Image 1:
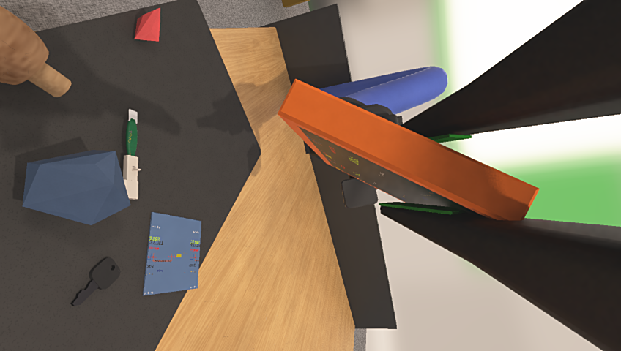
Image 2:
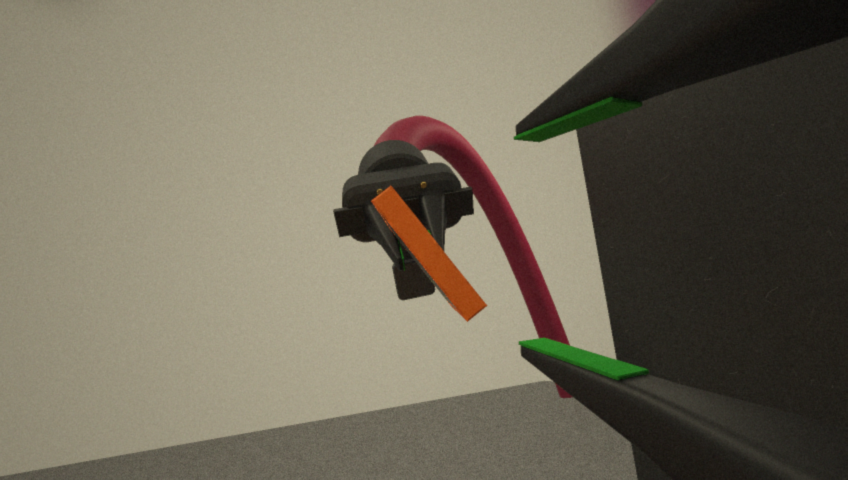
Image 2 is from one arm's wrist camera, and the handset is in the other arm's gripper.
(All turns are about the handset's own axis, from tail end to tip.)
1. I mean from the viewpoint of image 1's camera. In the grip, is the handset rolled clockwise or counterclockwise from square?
clockwise

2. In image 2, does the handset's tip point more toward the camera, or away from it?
toward

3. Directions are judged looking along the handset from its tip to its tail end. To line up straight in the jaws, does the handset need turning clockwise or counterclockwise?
clockwise

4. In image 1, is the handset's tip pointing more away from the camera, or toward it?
away

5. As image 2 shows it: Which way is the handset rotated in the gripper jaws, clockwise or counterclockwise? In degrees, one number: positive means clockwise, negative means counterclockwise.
-28
